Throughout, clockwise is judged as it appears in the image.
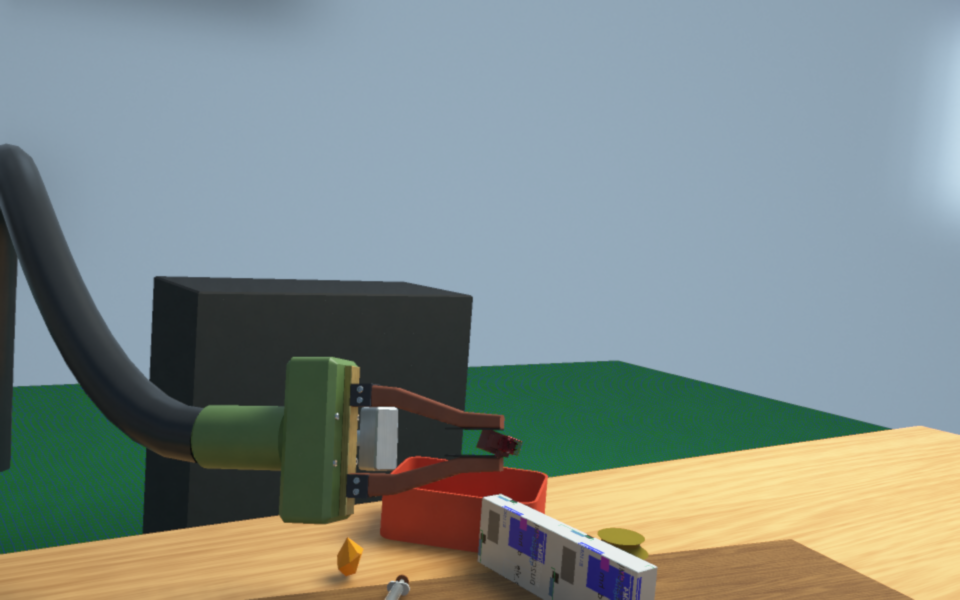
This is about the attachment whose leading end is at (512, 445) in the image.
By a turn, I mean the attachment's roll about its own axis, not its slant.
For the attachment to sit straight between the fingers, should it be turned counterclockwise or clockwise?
Counterclockwise
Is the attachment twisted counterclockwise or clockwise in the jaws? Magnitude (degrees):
Clockwise, 19°
